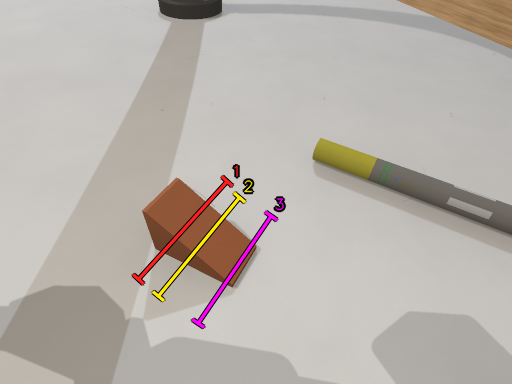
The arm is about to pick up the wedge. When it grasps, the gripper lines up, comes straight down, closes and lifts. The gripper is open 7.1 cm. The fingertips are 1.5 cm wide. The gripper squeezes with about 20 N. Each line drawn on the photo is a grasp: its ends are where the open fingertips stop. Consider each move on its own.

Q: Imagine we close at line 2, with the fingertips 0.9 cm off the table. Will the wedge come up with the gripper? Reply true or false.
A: true

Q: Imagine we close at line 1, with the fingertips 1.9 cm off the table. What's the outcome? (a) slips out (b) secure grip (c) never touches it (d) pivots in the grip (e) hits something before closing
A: b
